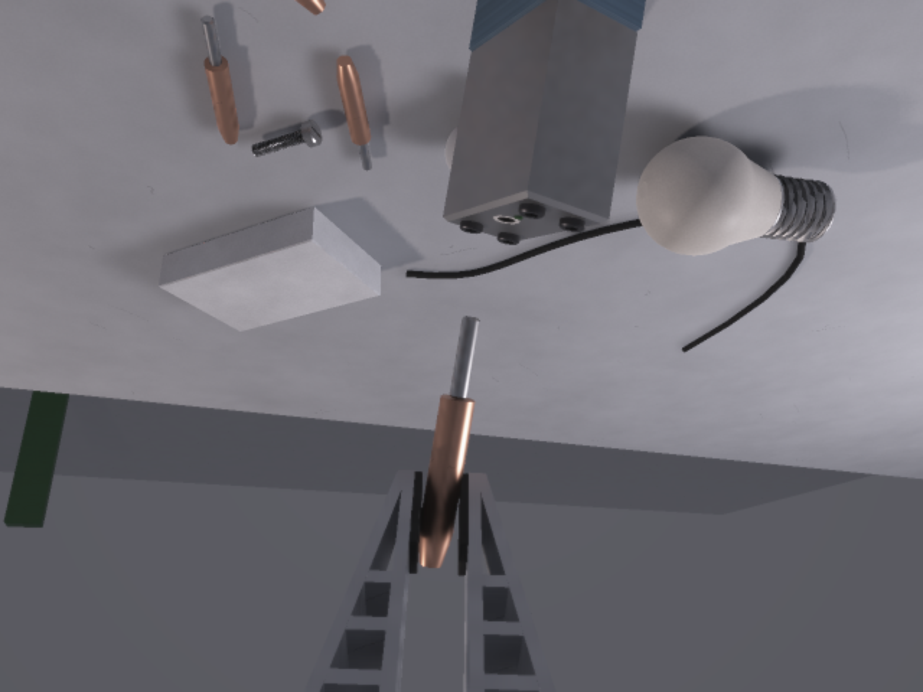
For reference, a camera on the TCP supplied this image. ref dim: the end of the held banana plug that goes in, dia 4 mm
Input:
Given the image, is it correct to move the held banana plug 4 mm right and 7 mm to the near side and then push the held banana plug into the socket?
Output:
Not yet. That move goes the wrong way. Swing the held banana plug's rear end 9° to the near side, pivoting on its leading end. Move the held banana plug 4 mm right and 7 mm to the far side. Then slide it straight in.

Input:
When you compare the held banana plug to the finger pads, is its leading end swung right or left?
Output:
right
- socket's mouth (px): [506, 219]
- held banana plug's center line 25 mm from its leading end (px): [452, 429]
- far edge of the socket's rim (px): [505, 222]
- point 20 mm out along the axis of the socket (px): [492, 305]
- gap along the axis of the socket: 24 mm
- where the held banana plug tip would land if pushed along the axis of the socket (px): [489, 208]
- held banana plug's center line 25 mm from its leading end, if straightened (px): [452, 431]
